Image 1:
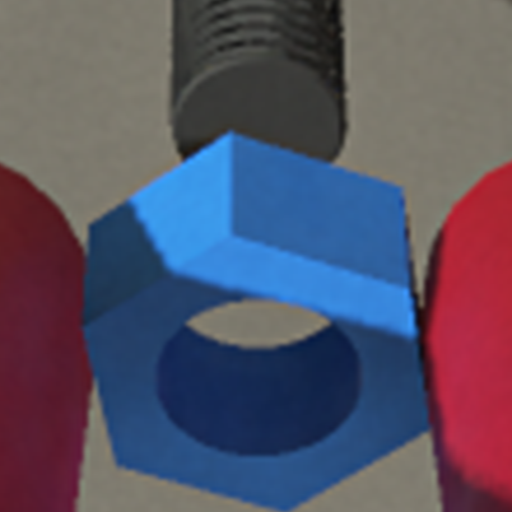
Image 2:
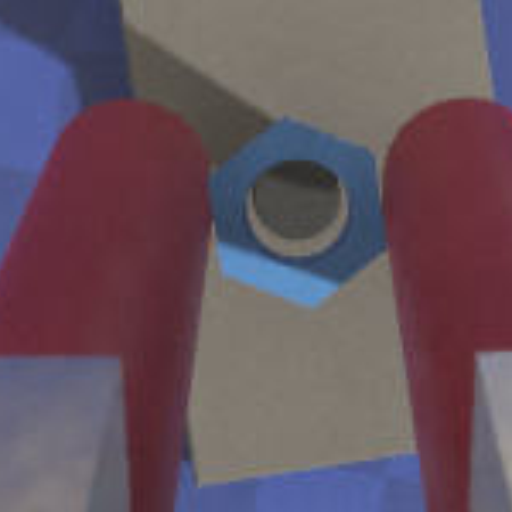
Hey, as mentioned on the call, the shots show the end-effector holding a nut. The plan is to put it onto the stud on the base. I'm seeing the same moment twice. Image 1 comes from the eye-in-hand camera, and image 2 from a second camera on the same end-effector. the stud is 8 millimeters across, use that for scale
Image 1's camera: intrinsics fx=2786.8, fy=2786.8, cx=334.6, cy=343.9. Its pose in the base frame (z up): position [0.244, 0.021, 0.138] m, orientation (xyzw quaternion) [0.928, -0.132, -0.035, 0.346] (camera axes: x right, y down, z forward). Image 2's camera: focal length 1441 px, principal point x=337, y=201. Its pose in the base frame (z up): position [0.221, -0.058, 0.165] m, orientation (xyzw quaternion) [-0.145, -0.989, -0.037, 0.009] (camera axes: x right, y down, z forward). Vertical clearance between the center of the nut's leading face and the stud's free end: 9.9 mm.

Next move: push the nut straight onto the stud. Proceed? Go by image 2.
Yes. It's lined up and straight, so guide it straight on.

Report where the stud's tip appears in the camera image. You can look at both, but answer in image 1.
x=258, y=130

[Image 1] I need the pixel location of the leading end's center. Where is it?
x=258, y=271

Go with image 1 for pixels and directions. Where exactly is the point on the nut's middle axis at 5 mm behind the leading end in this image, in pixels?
x=258, y=350

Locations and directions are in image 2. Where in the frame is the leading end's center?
x=297, y=206

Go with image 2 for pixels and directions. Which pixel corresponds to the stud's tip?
x=297, y=197

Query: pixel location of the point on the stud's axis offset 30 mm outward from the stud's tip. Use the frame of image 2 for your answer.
x=297, y=228

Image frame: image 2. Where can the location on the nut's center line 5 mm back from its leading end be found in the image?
x=297, y=211

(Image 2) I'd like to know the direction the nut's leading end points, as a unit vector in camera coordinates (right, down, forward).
[-0.03, -0.07, 1.00]

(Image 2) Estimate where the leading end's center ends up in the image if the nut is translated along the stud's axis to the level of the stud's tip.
x=297, y=198

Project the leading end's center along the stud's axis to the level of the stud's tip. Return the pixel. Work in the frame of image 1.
x=257, y=129
